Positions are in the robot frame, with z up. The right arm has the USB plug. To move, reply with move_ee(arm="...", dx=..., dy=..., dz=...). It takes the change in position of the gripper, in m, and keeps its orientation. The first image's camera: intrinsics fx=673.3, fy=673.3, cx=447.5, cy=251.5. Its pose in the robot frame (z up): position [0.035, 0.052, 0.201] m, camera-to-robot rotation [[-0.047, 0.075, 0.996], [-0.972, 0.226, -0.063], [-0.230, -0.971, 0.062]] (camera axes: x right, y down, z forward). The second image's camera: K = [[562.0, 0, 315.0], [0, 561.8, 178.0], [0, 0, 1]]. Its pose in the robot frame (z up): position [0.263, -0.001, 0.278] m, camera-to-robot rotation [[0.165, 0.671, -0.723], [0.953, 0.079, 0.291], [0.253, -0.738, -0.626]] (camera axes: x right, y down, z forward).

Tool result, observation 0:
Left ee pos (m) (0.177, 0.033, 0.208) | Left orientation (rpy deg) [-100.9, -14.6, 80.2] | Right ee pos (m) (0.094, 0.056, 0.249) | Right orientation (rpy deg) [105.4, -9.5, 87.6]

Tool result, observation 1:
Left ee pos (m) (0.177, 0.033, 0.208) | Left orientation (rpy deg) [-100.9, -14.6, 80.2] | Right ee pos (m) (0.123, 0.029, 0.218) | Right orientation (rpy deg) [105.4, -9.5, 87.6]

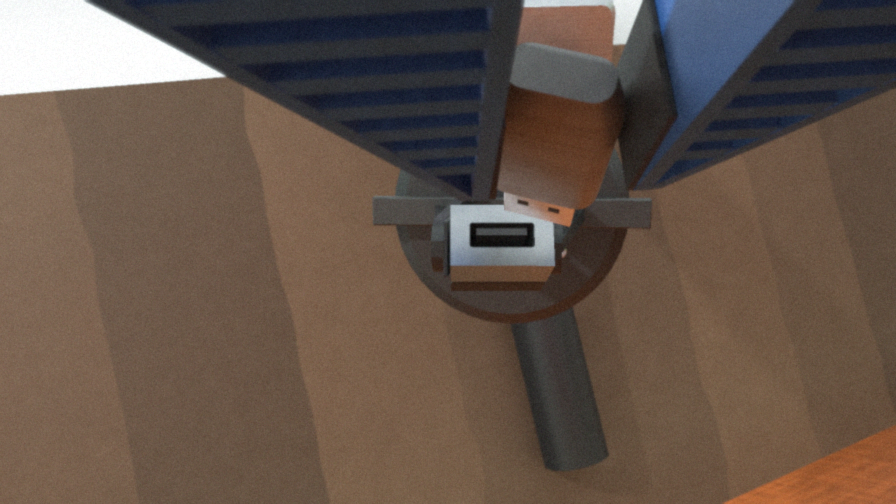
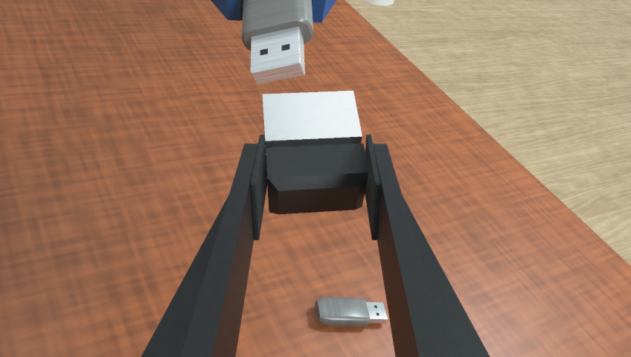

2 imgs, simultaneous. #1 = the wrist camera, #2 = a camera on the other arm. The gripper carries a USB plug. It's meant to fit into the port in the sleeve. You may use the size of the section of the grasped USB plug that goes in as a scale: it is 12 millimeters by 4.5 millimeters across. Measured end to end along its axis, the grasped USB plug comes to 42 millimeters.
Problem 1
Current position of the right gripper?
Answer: (0.123, 0.029, 0.218)
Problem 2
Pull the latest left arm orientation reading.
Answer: [-100.9, -14.6, 80.2]
